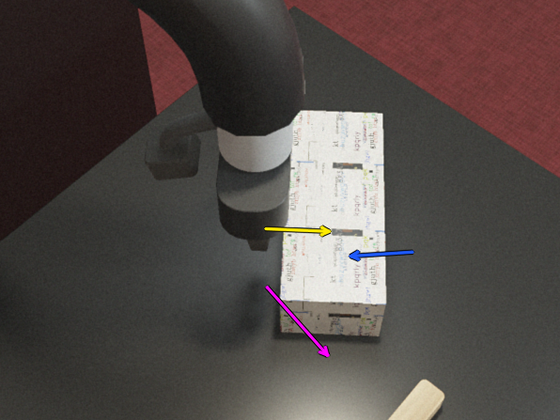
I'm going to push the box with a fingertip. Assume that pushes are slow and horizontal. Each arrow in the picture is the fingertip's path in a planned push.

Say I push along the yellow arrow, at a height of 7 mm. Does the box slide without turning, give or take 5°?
Yes.
